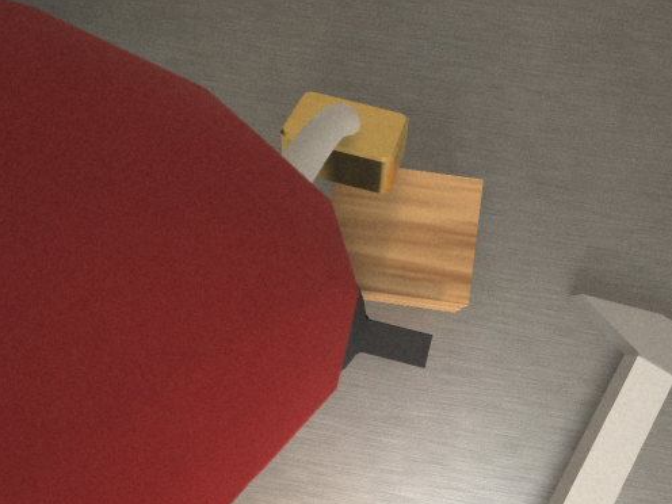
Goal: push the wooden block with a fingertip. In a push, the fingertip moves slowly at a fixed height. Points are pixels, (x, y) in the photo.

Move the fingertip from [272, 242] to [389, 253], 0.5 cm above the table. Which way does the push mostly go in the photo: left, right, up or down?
right

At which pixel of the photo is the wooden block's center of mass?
[402, 244]

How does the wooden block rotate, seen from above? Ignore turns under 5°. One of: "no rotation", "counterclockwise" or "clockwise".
no rotation
